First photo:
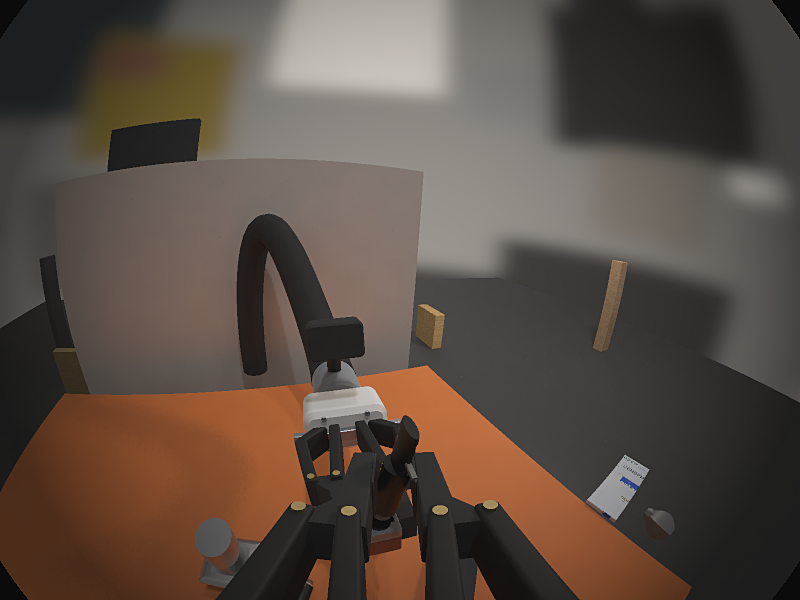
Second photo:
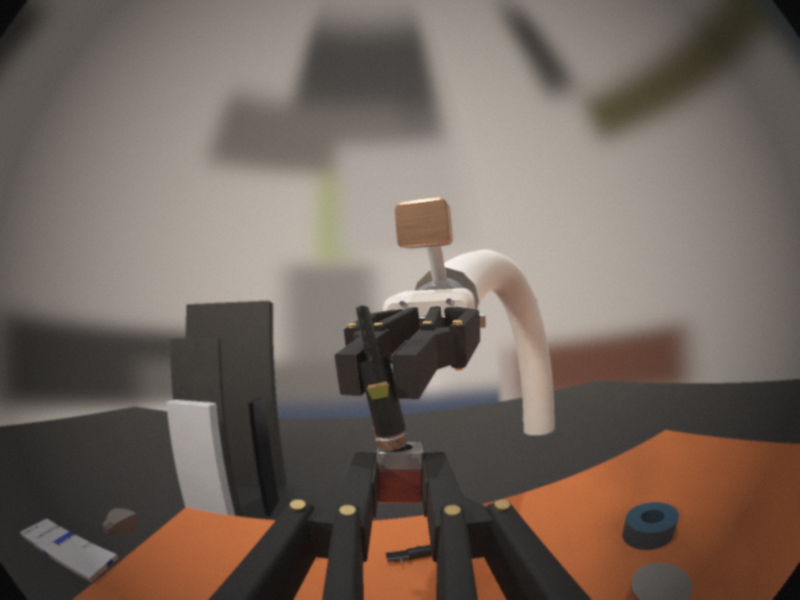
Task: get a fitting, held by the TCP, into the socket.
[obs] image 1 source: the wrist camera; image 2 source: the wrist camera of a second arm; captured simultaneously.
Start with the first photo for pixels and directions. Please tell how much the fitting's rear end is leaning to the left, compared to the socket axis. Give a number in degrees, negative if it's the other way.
-13
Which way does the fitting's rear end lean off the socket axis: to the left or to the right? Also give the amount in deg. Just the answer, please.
Right, 13°
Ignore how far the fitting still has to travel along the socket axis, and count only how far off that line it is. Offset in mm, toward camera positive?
-4 mm
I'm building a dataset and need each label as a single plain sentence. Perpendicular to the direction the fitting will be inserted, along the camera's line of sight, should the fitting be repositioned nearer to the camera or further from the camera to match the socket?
It should be repositioned nearer to the camera.
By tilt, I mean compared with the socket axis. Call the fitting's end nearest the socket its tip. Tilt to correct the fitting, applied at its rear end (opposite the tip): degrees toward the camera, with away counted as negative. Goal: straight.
2°
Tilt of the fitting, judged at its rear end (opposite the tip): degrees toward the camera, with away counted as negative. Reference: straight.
-2°
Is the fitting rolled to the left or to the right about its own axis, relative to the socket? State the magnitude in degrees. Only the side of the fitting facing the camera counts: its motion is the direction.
Left, 2°
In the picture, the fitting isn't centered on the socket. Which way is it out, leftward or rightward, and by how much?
Rightward, 1 mm
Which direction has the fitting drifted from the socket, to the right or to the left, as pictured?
It has drifted to the right.
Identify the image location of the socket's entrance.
[379, 521]
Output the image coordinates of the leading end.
[381, 512]
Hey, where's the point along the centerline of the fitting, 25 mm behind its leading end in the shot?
[392, 481]
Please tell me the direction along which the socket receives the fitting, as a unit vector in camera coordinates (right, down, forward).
[-0.01, 0.96, 0.29]
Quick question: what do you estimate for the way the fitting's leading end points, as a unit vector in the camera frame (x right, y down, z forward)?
[-0.22, 0.95, 0.23]
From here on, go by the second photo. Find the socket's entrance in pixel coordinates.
[400, 446]
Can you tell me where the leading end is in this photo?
[394, 446]
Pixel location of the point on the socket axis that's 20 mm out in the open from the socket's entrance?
[400, 400]
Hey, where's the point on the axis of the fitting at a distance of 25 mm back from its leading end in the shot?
[380, 387]
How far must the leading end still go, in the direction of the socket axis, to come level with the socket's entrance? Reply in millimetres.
2 mm
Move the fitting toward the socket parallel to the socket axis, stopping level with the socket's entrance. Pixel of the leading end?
[394, 449]
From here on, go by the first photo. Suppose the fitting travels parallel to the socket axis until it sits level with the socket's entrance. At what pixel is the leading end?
[381, 514]
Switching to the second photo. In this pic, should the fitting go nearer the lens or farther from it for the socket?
Farther
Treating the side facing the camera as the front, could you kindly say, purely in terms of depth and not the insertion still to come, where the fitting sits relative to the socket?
In front of it
